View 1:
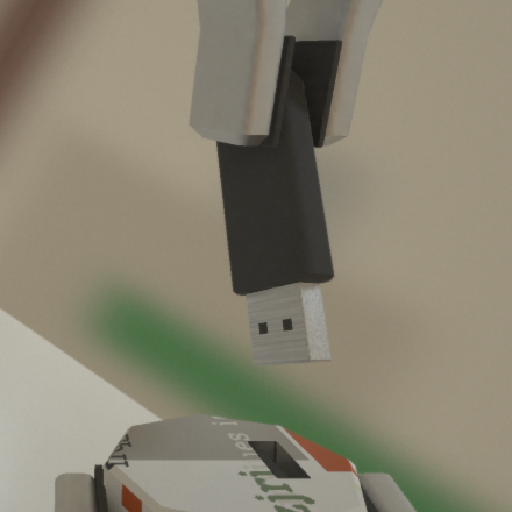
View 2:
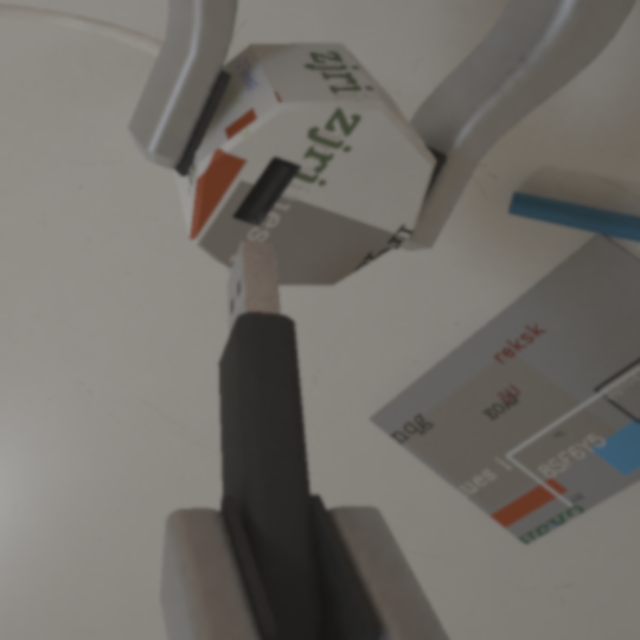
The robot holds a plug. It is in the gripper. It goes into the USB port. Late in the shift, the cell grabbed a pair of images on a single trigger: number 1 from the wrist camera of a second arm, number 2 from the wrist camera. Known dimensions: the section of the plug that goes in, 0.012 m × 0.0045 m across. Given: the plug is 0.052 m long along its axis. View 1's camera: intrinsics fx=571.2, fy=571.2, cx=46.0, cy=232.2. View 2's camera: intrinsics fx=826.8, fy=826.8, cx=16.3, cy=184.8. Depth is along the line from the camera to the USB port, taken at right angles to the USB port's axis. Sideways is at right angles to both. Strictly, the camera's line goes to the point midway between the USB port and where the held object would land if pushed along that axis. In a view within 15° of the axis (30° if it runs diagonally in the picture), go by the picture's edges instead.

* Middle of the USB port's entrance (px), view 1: (276, 458)
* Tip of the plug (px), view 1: (291, 363)
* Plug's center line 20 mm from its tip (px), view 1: (274, 240)
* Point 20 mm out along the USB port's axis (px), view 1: (280, 328)
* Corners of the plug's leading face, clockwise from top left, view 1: (253, 365), (309, 361), (332, 361), (274, 365)
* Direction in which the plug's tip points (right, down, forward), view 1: [0.02, 0.96, -0.26]
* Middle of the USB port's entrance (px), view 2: (266, 192)
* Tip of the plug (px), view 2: (249, 263)
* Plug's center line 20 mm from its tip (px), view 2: (257, 398)
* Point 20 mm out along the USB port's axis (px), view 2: (300, 281)
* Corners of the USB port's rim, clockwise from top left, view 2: (273, 155), (302, 165), (259, 226), (231, 217)
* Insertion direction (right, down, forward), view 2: [0.02, -0.58, 0.81]
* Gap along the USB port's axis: 13 mm
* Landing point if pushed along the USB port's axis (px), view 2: (231, 205)
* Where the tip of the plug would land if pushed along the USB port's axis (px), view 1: (288, 446)

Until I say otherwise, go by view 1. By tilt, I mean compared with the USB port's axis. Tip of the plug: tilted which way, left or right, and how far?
9° to the right

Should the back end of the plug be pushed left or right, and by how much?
Right, 9°

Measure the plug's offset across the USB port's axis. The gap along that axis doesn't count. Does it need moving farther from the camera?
No.

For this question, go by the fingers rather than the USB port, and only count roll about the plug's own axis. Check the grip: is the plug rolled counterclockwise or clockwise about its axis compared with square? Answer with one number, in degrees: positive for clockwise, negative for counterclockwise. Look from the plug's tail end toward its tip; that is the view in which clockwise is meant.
-2

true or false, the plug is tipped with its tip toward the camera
true

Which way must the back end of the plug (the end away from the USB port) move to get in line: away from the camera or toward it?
Toward it

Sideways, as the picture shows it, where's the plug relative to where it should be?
Too far right

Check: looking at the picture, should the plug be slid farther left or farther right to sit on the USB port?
Farther left

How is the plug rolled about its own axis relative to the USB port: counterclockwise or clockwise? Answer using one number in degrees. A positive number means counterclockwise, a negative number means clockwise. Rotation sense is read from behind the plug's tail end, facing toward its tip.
22
